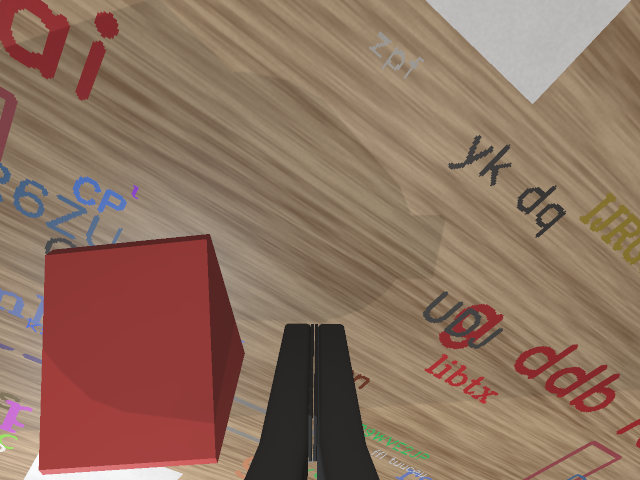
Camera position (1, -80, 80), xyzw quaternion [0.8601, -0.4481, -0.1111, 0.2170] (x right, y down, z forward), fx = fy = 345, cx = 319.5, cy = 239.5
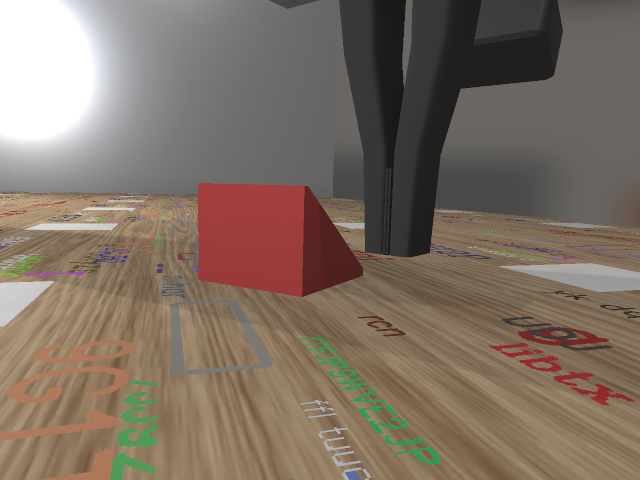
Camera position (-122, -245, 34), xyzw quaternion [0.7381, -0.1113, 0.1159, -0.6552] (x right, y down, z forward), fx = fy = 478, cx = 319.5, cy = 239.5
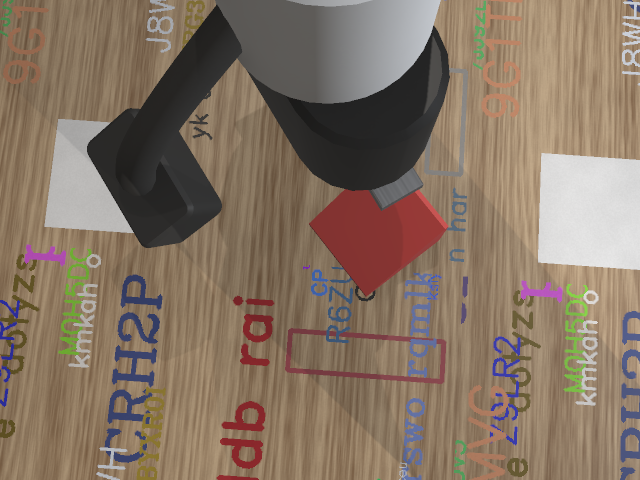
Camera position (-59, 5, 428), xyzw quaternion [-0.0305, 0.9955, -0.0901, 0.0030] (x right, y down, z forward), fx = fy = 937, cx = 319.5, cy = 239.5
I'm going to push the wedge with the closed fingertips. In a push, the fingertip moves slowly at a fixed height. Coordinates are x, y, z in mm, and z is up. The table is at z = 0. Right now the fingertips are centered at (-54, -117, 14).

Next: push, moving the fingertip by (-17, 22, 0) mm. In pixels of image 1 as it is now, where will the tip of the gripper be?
(209, 349)

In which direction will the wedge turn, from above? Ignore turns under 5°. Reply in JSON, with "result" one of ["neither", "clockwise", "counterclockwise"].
{"result": "neither"}
